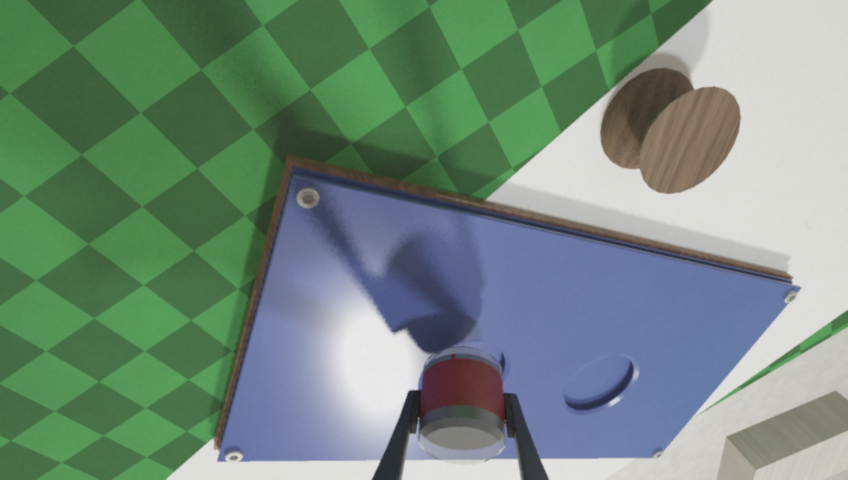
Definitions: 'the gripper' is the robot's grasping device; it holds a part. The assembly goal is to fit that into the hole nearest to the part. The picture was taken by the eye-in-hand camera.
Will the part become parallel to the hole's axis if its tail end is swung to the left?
No

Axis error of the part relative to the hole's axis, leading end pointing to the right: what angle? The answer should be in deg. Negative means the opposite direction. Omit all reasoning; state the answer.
+21

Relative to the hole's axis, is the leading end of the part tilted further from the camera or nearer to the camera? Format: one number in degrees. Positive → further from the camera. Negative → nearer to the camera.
-1

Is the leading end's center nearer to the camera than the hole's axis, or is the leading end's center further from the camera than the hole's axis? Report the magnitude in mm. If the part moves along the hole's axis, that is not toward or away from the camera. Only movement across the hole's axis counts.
Nearer, 20.5 mm

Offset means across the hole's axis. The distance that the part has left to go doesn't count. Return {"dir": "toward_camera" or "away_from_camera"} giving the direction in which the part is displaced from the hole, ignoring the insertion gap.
{"dir": "toward_camera"}
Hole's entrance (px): (465,376)
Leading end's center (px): (462,367)
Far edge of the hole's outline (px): (476,401)
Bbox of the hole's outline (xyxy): [422, 343, 506, 406]
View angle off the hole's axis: 52°
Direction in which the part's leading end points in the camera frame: [0.07, -0.65, 0.76]
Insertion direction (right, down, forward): [-0.26, -0.52, 0.81]
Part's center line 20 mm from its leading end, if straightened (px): (481,409)
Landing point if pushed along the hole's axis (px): (452,345)
